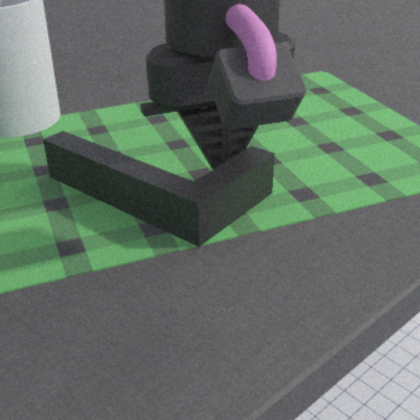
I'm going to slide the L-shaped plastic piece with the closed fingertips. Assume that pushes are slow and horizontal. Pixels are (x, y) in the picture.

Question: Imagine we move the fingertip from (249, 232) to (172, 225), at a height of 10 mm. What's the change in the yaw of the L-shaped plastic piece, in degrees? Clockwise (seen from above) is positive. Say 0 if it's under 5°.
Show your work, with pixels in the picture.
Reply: In the picture, it goes mostly left.
The center of mass is at (157, 184). Projected to the push's height, it's at (157, 191).
The push's line passes below the center of mass.
Pushing left, below the center of mass, turns it clockwise.
Answer: 18
